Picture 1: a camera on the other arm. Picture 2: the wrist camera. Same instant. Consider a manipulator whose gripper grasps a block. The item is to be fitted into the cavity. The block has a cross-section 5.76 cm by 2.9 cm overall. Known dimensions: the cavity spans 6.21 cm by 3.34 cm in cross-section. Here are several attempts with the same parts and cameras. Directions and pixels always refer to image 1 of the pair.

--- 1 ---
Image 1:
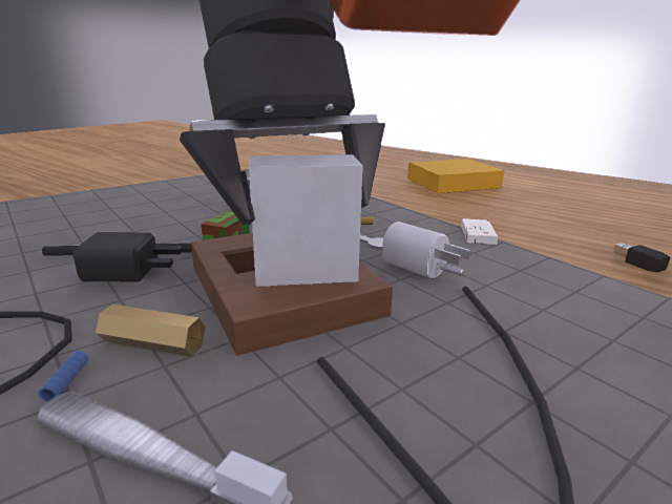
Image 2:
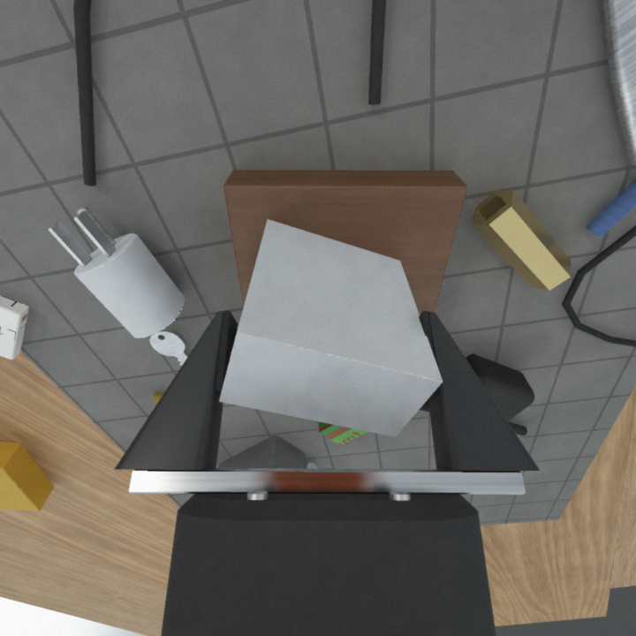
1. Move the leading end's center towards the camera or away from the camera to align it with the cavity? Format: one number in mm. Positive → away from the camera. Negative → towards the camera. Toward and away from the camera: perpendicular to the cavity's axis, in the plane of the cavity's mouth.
30.6
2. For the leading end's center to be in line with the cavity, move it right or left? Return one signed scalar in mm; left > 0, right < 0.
17.0
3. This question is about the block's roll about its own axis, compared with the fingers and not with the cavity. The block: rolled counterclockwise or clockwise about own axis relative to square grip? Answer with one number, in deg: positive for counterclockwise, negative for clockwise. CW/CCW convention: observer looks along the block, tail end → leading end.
-19

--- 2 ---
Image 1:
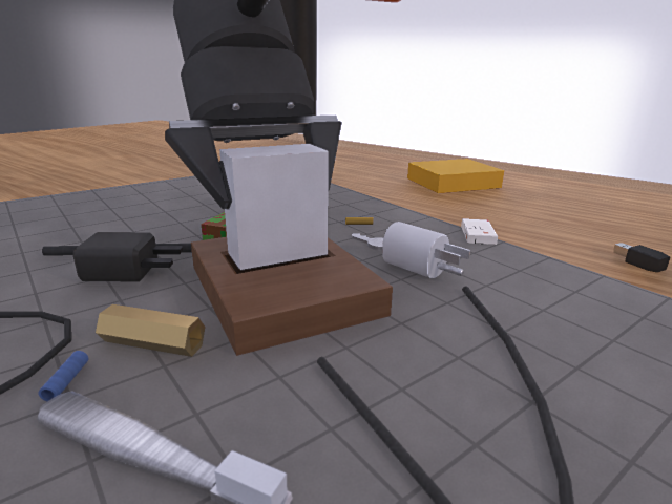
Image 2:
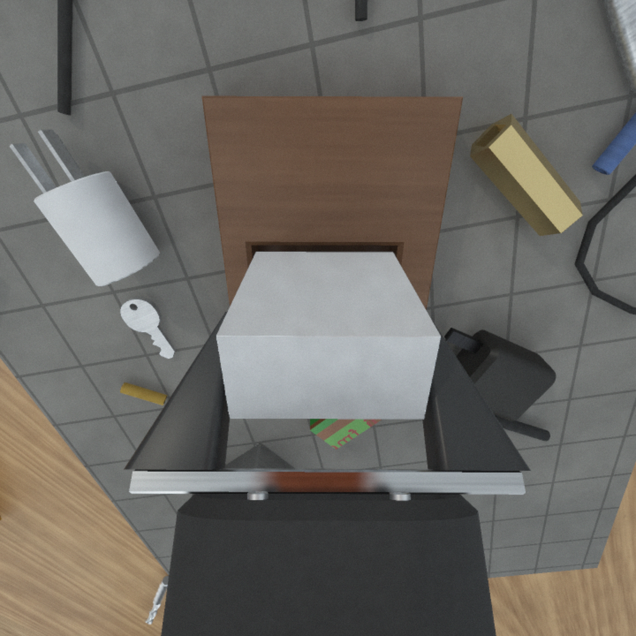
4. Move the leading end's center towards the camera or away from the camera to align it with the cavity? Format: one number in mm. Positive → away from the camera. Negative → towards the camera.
0.0
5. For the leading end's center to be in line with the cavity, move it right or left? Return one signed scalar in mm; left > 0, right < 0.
0.0
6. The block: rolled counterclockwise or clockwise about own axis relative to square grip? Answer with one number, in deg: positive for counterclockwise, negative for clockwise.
0
